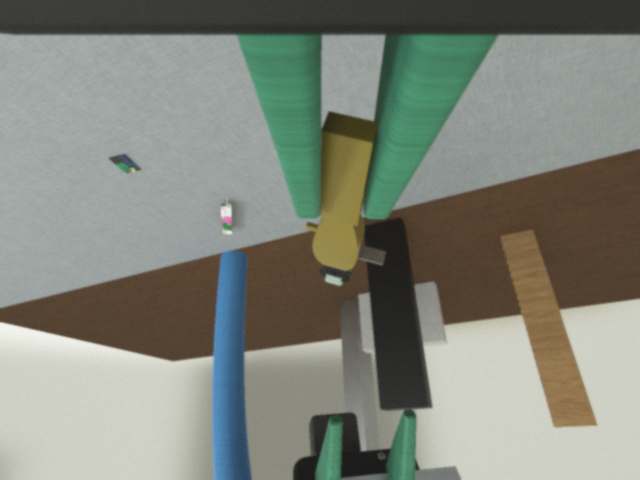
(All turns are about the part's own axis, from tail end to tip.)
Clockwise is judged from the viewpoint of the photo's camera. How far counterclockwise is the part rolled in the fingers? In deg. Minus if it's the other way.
-17
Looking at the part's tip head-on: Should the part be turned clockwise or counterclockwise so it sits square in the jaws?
Clockwise
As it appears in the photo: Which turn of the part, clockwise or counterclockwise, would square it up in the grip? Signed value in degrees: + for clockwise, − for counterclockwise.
-17
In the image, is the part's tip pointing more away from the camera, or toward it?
Away
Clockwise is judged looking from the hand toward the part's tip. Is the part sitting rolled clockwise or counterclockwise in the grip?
Clockwise
